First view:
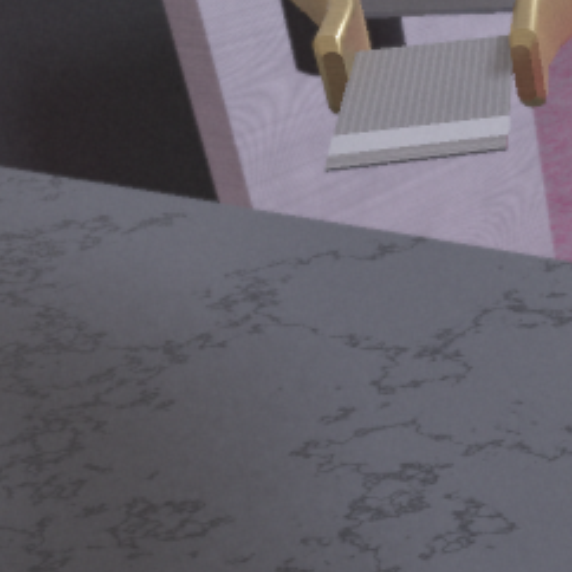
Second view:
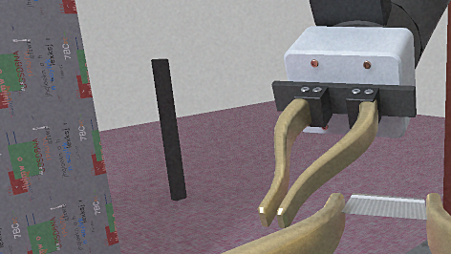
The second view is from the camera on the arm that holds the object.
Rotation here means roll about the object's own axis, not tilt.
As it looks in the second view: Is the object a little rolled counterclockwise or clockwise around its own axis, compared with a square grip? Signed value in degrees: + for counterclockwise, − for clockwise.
-4

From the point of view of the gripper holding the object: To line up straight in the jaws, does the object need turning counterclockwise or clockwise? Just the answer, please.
Counterclockwise
